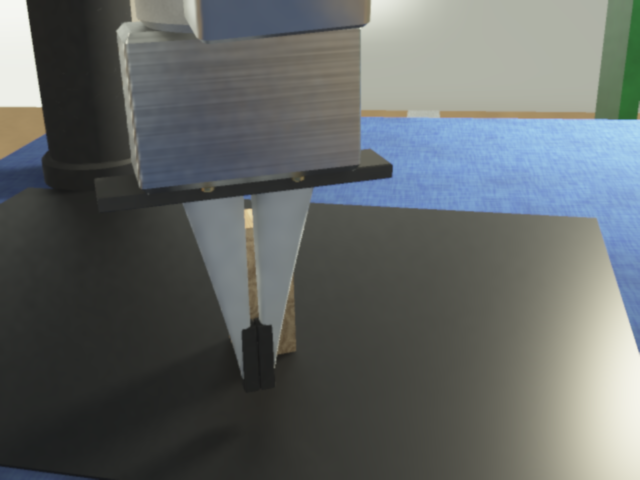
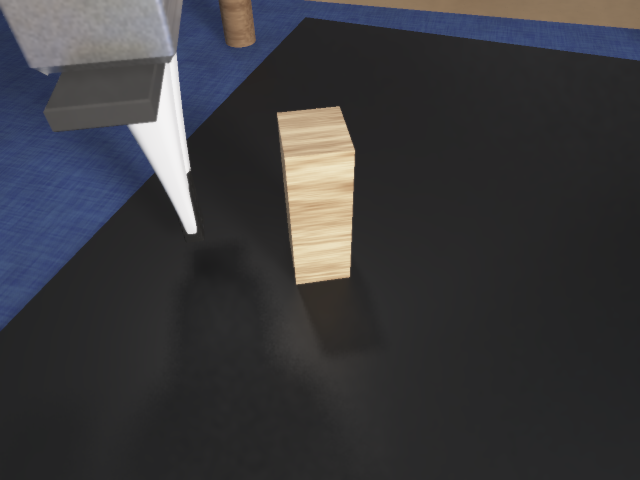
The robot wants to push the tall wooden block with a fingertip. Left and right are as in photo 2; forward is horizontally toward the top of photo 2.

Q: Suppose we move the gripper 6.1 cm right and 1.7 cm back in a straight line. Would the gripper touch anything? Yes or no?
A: Yes
